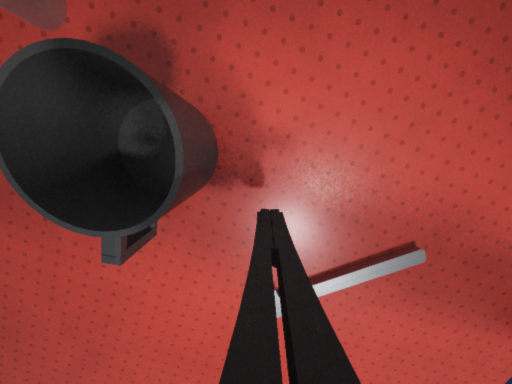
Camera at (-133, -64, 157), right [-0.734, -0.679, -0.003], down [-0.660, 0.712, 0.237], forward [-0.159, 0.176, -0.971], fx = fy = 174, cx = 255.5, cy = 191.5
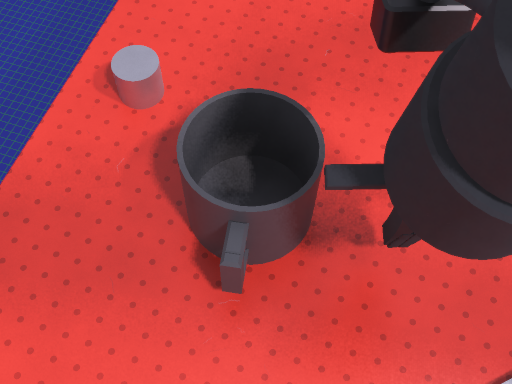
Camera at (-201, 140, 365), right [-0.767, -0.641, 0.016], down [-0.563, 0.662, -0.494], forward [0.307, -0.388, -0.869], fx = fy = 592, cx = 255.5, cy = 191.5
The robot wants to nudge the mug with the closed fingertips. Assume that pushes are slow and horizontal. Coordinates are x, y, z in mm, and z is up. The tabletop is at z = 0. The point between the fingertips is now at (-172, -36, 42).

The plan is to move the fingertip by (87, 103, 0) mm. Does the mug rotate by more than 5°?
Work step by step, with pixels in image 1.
The push goes from (269, 217) to (85, 238).
In image 1, it goes mostly left.
The center of mass is at (146, 158). Projected to the push's height, it's at (136, 159).
The push's line passes below the center of mass.
Pushing left, below the center of mass, turns it clockwise.
Answer: Yes.

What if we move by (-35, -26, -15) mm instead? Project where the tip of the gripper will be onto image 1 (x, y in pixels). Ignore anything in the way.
(323, 216)

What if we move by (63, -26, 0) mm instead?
(224, 123)
